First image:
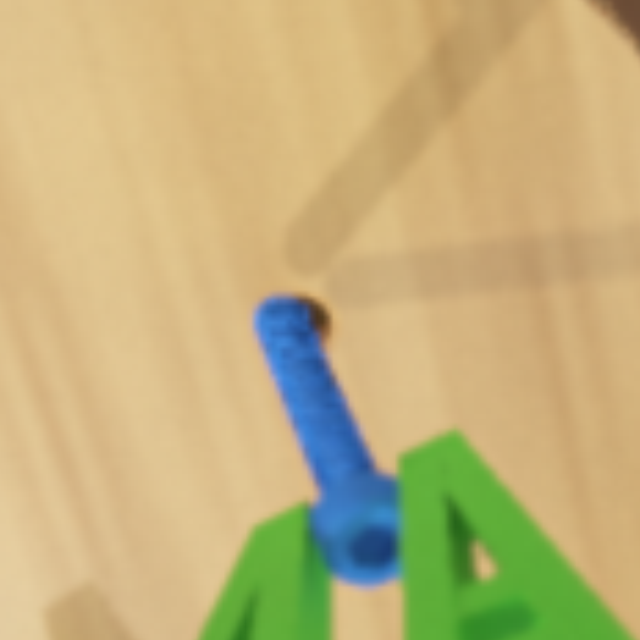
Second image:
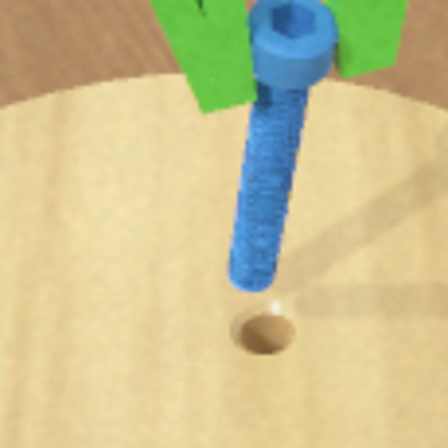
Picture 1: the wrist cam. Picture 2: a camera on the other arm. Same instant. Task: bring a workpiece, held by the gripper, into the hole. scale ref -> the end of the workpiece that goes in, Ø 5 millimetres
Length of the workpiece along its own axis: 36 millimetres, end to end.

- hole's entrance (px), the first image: (300, 328)
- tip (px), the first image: (279, 317)
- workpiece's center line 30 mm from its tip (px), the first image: (356, 501)
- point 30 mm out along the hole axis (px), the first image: (290, 468)
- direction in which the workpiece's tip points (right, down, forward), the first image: [-0.23, -0.54, 0.81]
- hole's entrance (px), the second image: (266, 328)
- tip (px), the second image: (250, 274)
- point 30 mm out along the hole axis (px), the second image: (234, 94)
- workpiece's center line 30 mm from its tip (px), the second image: (284, 71)
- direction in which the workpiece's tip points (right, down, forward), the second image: [-0.13, 0.57, 0.81]
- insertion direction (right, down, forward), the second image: [0.07, 0.70, 0.71]
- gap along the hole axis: 4.7 mm
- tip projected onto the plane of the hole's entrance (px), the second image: (255, 307)
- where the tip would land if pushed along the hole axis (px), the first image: (281, 299)

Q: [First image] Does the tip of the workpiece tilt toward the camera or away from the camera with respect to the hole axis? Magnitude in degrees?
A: toward, 5.9°

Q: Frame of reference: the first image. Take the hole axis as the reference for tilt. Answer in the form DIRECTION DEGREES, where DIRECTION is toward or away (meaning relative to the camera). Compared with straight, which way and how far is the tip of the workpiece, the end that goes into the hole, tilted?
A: toward 5.9

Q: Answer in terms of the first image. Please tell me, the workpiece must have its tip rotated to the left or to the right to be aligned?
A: To the right.

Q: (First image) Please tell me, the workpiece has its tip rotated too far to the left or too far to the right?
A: Too far to the left.

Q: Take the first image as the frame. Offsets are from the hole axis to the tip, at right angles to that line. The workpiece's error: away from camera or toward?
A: Toward the camera.

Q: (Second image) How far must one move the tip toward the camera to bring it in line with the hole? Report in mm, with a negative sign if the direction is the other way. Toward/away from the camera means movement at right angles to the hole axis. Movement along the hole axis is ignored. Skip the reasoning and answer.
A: 3.2

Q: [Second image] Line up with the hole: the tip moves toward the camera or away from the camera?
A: toward

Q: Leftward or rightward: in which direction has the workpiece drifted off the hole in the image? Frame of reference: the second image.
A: Leftward

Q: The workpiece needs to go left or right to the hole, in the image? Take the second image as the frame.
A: Right
